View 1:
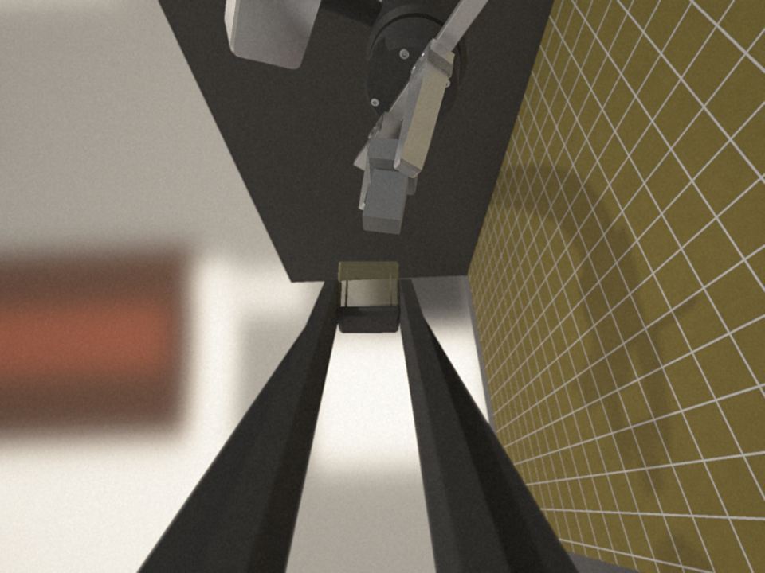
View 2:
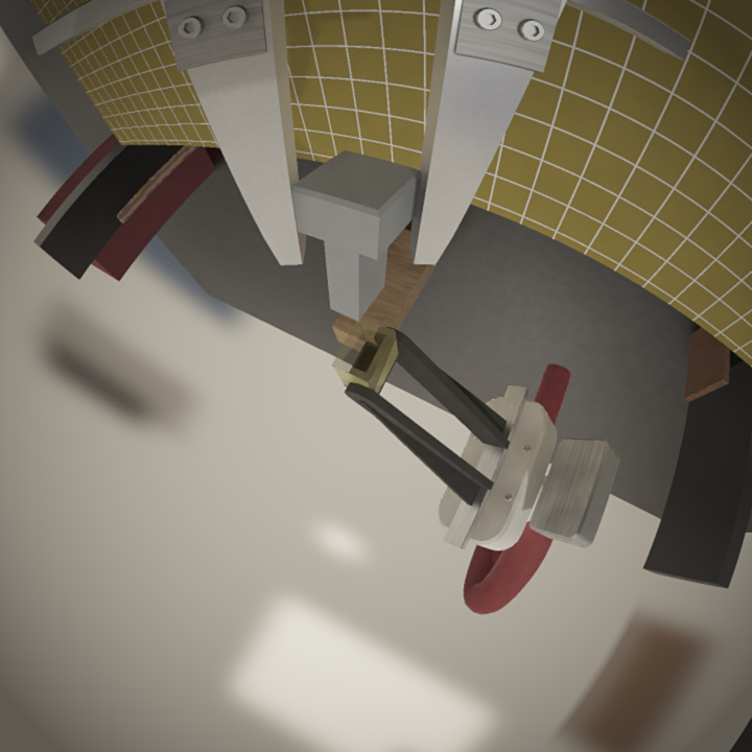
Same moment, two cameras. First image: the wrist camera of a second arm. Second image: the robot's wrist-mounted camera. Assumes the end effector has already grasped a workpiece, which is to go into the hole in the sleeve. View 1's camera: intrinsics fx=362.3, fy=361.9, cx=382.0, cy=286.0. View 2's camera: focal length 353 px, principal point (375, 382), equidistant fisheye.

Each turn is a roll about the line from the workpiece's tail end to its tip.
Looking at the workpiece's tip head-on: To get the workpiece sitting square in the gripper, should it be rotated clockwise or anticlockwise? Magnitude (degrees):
30 degrees clockwise
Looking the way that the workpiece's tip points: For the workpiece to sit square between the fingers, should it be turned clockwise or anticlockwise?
Anticlockwise
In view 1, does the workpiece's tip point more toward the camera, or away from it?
Toward
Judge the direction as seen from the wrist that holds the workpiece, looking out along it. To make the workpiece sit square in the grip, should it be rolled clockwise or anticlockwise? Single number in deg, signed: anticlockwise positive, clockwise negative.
30
